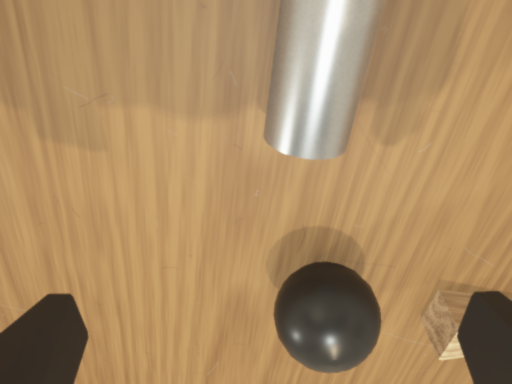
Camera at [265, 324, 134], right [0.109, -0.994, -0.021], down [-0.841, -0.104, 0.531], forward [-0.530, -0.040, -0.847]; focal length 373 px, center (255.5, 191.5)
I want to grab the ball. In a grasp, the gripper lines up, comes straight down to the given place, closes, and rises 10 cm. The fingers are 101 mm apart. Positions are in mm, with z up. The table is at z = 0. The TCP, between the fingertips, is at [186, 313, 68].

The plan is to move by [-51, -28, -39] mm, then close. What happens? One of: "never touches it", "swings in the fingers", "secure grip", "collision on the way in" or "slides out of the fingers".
secure grip
